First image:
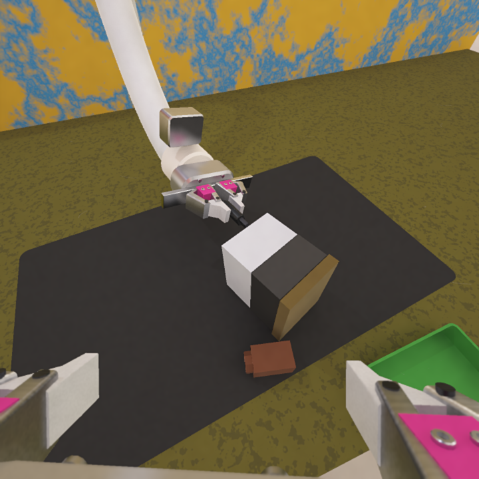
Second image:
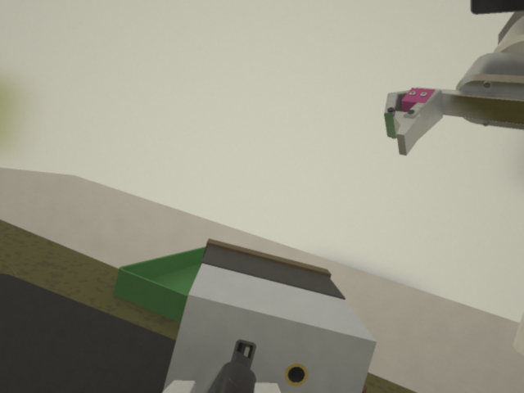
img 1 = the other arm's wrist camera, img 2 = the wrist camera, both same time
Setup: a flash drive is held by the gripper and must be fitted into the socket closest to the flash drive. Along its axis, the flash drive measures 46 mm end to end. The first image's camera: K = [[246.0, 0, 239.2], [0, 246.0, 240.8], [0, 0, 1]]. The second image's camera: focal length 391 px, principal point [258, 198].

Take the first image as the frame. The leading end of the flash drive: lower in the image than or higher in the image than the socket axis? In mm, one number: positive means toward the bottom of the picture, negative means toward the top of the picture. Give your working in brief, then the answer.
Tip at [247, 226], socket at [252, 234]
Gap along the axis ≈ 10.0 mm
Pushed straight in, it lands at [254, 231]
Its miss has a component of 2.9 px toward the top of the picture
Scale that way ≈ 0.9 px/mm
Offset = 2.9 / 0.9 = 3.2 mm
Answer: -3.2

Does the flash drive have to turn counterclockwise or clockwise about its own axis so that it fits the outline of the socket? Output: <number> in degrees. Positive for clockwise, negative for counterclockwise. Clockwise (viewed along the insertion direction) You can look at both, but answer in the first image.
-16

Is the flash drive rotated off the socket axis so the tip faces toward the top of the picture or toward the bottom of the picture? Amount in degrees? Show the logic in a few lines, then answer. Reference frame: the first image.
Tip at [247, 226]
30 mm back along its center line: [231, 211]
If it were straight, that would be at [230, 213]
The difference has a component of 2.2 px toward the top of the picture
At about 0.85 px/mm, that's 2.2 / 0.85 = 2.6 mm
Its tail end leans asin(2.6 / 30) = 5° that way, so its tip points toward the bottom of the picture
Answer: Down, 5°

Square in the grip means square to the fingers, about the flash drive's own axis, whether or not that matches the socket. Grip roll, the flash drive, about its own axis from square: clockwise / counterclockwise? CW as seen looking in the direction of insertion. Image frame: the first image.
Clockwise
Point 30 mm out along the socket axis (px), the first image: [234, 219]
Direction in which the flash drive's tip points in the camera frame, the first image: [0.61, 0.64, -0.46]
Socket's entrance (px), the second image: [241, 361]
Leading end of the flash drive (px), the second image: [233, 370]
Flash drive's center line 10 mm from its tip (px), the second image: [230, 387]
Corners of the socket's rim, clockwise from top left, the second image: [239, 341], [253, 345], [243, 380], [229, 377]
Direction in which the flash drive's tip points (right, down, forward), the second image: [0.03, -0.02, 1.00]
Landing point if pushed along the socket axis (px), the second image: [234, 355]
